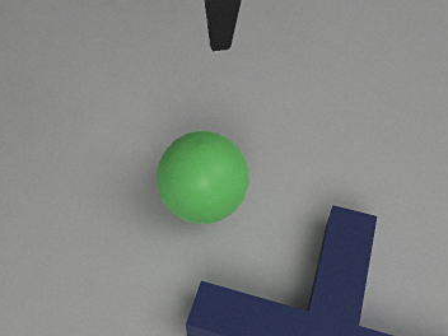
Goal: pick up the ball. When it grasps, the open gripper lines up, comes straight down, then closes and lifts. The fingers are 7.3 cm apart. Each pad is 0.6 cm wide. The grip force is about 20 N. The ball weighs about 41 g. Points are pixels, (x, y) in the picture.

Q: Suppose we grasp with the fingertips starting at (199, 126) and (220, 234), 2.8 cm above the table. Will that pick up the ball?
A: Yes
